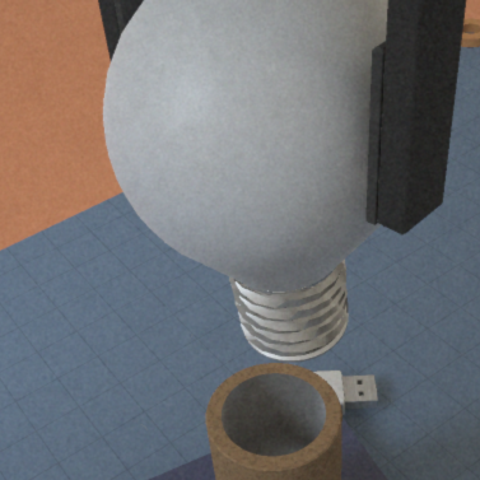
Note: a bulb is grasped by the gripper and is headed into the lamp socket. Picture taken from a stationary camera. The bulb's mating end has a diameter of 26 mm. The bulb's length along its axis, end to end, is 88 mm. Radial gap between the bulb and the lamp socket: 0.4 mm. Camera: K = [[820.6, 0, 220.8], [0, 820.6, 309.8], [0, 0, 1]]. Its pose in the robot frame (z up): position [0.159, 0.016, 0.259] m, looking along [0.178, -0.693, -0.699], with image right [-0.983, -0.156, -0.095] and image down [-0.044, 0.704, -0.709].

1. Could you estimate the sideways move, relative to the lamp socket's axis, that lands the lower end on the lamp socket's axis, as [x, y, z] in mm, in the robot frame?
[5.8, 7.0, 0.0]

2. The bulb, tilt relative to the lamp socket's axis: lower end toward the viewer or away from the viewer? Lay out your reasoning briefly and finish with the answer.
If it were straight, the bulb would be seen about 44° from end-on
It's seen about 39° from end-on
Its upper end leans 44 - 39 = 5° toward the viewer, so its lower end points away from the viewer
Answer: Away

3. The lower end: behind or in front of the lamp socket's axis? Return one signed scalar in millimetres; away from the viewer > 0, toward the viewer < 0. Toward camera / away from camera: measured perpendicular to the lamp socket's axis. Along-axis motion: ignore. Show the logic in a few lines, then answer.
Lower end at (295, 321), lamp socket at (273, 412)
Gap along the axis ≈ 26.6 mm
Pushed straight in, it lands at (298, 393)
Its miss has a component of 18.4 px away from the viewer
Scale that way ≈ 3.05 px/mm
Offset = 18.4 / 3.05 = 6.0 mm
Answer: 6.0

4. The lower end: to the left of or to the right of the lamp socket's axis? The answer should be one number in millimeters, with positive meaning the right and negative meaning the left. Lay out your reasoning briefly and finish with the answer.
Lower end at (295, 321), lamp socket at (273, 412)
Gap along the axis ≈ 26.6 mm
Pushed straight in, it lands at (298, 393)
Its miss has a component of 26.4 px to the right
Scale that way ≈ 3.89 px/mm
Offset = 26.4 / 3.89 = 6.8 mm
Answer: 6.8

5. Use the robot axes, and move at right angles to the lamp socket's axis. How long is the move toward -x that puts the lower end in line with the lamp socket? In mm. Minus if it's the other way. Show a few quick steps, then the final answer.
Move to the right ≈ -6.8 mm, along [-0.99, -0.15, 0.00]
Move away from the viewer ≈ -6.0 mm, along [0.15, -0.99, 0.00]
x: -6.8 × -0.99 + -6.0 × 0.15 = 5.8 mm
Answer: -5.8

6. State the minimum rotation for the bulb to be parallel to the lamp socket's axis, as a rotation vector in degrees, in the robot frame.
[6, -3, 0]

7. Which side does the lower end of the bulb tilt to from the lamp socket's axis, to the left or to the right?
Right

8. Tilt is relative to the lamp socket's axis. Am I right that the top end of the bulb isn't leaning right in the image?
Yes
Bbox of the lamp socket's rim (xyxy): [221, 373, 325, 456]
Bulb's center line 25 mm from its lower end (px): (283, 248)
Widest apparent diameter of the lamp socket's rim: 105 px
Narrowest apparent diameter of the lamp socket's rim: 83 px
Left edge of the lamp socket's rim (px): (221, 415)
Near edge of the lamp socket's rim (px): (275, 456)
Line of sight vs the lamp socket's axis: 38°
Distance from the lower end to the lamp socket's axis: 9.1 mm
